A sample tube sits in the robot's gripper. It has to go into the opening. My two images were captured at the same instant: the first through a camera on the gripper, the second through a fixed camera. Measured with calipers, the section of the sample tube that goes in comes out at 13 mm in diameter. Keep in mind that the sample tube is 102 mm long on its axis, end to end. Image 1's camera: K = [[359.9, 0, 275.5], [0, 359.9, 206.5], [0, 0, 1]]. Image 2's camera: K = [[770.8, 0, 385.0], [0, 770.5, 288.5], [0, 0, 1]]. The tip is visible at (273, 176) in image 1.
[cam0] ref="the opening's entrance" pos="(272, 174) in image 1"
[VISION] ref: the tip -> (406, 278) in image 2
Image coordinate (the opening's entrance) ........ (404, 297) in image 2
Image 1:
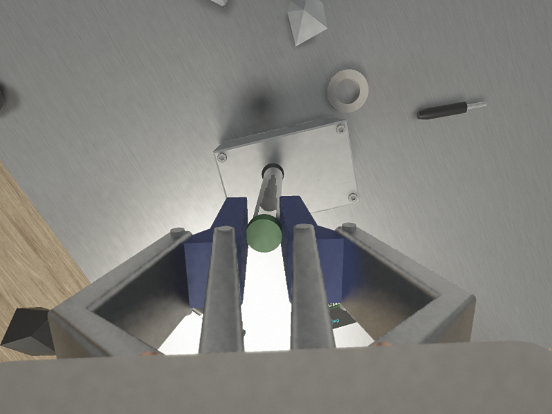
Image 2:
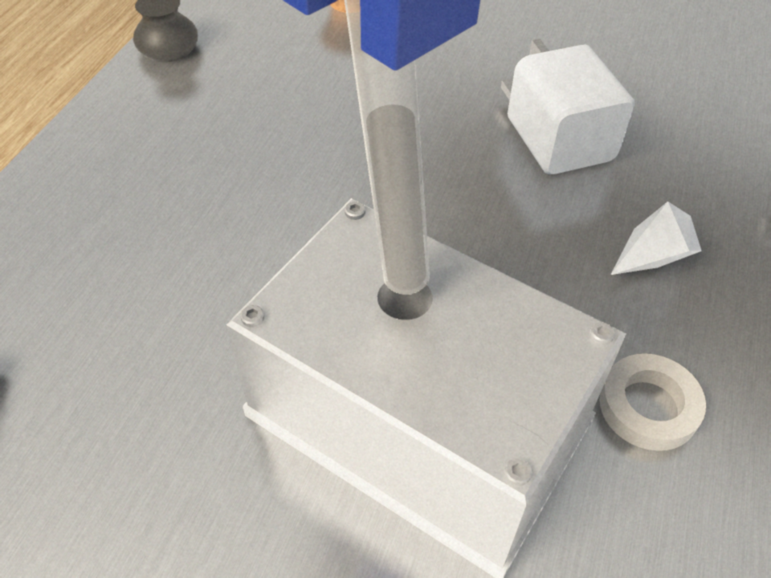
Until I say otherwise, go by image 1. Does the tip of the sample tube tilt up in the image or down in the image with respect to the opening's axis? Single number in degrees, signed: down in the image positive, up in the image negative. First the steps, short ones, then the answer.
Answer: Tip at (273, 176)
50 mm back along its center line: (269, 198)
If it were straight, that would be at (276, 193)
The difference has a component of 5.3 px down in the image
At about 1.73 px/mm, that's 5.3 / 1.73 = 3.1 mm
Its rear end leans asin(3.1 / 50) = 4° that way, so its tip points up in the image
Final answer: -4
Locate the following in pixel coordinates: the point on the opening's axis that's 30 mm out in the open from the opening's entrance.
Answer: (274, 183)
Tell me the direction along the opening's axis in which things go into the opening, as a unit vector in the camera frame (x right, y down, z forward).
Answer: [-0.04, -0.27, 0.96]
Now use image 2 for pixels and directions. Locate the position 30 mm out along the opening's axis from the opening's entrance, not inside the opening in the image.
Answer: (408, 227)
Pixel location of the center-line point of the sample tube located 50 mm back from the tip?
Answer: (392, 141)
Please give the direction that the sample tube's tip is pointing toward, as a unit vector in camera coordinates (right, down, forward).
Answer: [0.09, 0.63, 0.77]
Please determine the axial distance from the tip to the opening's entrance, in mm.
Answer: 8.6 mm
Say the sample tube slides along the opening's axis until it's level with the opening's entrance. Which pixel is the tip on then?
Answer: (406, 297)
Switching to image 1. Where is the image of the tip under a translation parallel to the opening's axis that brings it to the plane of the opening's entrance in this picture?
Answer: (273, 173)
